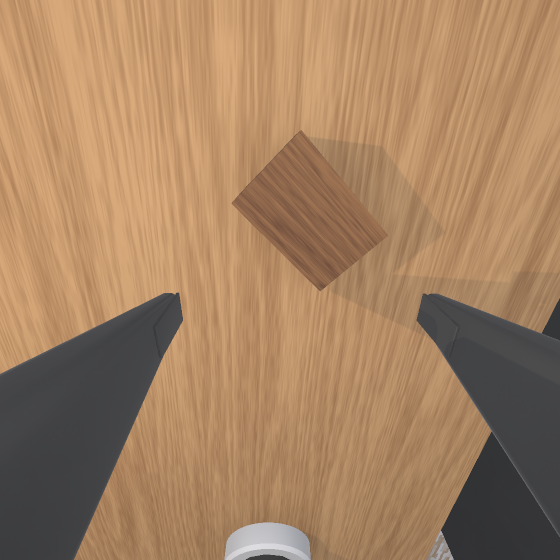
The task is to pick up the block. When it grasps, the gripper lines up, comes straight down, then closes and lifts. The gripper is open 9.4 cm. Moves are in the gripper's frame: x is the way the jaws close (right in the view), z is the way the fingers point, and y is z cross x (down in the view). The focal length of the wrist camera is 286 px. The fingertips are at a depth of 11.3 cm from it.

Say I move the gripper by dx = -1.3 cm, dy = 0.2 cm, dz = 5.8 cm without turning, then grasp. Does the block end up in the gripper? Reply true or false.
false

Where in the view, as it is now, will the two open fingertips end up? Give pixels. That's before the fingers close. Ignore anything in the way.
(189, 259) and (351, 260)

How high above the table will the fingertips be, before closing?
0.9 cm

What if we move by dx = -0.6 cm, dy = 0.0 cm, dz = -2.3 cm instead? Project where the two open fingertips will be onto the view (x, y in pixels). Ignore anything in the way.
(139, 341) and (431, 341)

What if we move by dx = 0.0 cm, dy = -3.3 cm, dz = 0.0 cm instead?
(169, 223) and (438, 225)

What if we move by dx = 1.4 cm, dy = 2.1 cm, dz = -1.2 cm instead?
(215, 369) and (456, 369)
